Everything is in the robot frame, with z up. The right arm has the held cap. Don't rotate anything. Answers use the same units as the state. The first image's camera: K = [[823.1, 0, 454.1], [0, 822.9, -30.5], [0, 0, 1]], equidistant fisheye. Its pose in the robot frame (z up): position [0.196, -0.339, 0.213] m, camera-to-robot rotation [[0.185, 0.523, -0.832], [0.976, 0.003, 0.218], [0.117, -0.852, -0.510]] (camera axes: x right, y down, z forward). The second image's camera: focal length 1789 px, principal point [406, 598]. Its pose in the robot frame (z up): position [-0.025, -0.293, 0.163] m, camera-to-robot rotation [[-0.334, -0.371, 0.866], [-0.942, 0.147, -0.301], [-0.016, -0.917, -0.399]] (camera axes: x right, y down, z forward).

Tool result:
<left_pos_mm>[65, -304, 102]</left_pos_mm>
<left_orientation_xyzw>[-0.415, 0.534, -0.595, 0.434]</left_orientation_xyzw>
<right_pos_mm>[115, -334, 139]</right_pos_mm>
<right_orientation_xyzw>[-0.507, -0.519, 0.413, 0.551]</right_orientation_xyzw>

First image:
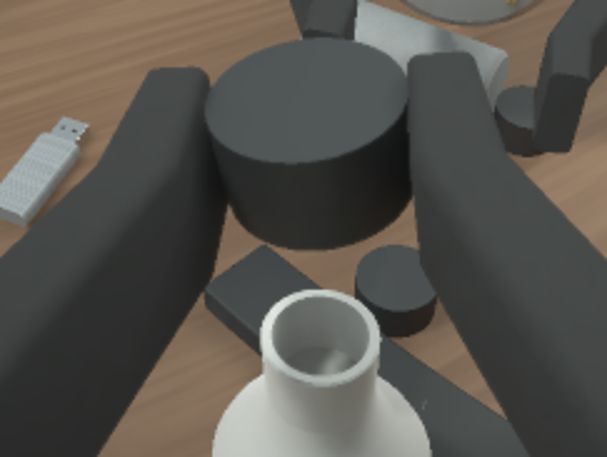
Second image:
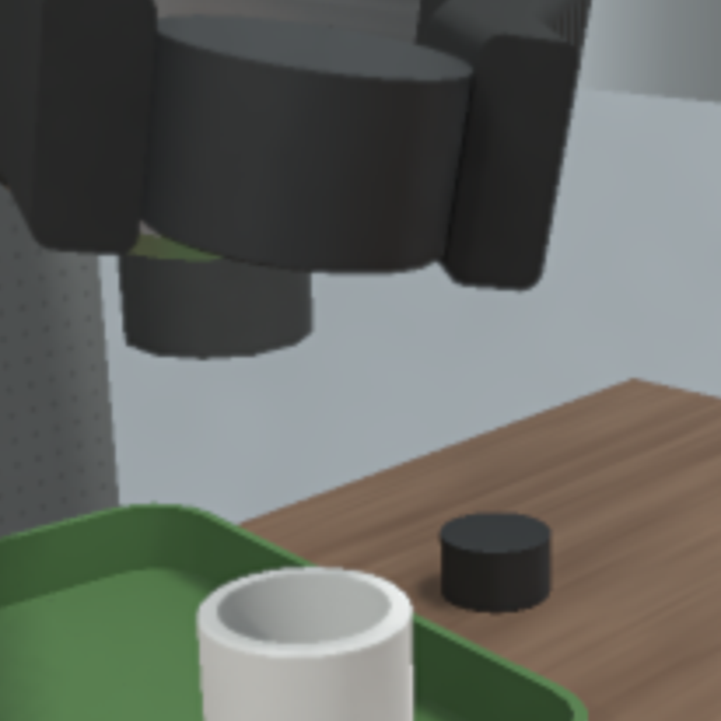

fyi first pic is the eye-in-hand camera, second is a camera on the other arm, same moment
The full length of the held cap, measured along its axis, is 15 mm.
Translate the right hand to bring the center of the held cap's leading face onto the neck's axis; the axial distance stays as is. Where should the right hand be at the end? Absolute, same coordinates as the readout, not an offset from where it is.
[117, -334, 139]
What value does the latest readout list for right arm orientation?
[-0.507, -0.519, 0.413, 0.551]
